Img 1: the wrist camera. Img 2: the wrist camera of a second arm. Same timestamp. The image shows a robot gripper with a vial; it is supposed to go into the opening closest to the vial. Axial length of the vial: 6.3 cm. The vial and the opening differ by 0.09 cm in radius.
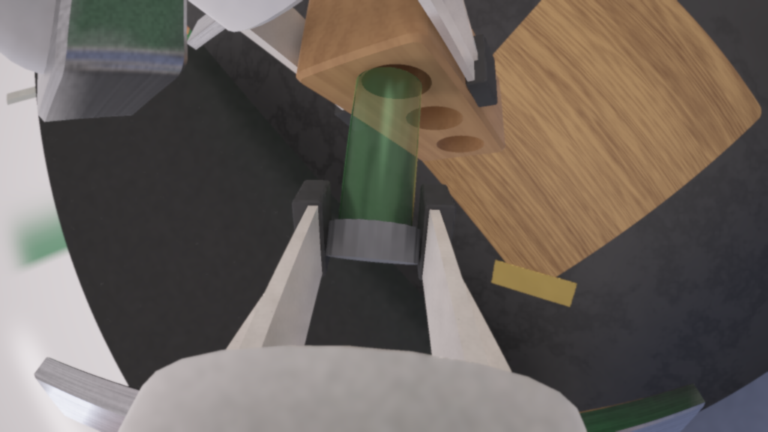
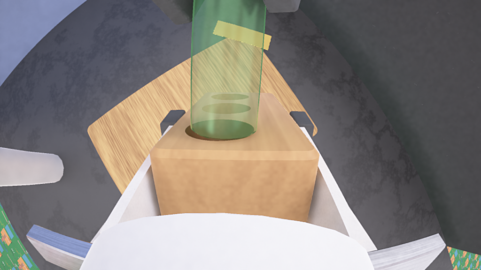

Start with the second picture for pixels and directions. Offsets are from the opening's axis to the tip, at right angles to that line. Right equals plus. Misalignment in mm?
1.5 mm

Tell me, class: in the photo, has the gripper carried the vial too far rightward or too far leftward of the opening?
It has carried it too far rightward.

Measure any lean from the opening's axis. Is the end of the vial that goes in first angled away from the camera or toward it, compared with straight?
away

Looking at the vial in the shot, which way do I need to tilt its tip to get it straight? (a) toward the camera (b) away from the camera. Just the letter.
a

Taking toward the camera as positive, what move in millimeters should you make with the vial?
-2.6 mm

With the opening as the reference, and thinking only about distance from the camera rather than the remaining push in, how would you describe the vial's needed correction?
Further from the camera

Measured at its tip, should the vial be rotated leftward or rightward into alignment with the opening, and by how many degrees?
Rightward, 3°

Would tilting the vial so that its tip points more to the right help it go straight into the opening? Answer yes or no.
yes

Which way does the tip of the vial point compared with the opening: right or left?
Left
